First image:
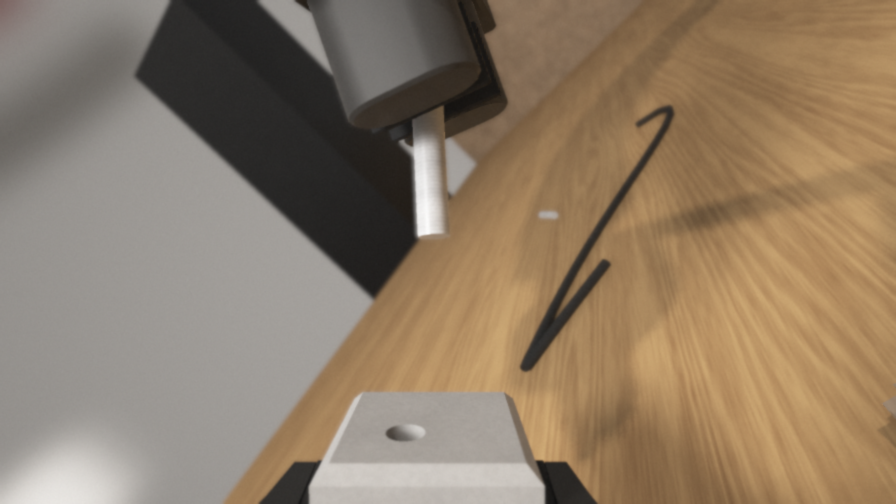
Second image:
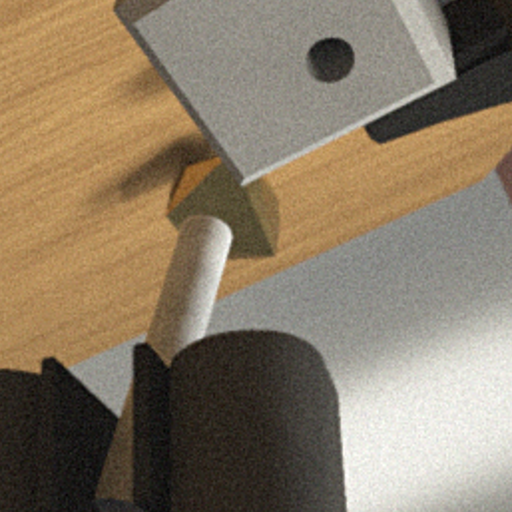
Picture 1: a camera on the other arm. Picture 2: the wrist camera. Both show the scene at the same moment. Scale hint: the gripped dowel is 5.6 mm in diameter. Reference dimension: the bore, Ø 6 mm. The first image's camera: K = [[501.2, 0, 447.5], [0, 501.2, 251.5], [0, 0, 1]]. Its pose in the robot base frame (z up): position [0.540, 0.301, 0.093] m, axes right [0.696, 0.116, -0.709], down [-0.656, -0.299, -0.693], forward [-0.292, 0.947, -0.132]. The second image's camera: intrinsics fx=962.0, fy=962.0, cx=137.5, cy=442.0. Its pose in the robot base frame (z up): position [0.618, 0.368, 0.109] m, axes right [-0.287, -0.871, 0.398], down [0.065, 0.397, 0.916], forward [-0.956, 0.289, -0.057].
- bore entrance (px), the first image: (405, 432)
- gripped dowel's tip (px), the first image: (434, 236)
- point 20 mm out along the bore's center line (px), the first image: (404, 300)
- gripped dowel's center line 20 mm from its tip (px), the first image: (428, 125)
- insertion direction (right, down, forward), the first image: [0.00, 1.00, 0.07]
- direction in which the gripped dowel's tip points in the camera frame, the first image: [0.05, 0.99, -0.15]
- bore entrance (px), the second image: (329, 60)
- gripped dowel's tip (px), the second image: (206, 233)
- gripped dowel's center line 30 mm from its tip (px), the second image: (132, 475)
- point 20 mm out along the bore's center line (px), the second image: (330, 158)
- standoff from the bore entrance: 28.9 mm
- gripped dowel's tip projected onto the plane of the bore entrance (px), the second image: (222, 85)
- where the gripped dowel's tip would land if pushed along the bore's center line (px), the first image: (434, 401)

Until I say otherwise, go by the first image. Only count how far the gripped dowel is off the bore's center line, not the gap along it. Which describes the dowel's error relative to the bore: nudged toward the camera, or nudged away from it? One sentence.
It's nudged away from the camera.

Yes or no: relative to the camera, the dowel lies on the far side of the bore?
Yes

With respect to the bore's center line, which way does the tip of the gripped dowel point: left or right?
right

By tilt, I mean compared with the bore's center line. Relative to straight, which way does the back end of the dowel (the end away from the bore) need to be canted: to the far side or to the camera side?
Camera side

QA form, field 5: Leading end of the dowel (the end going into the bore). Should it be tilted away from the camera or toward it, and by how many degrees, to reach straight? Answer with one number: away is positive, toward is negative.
13.0°
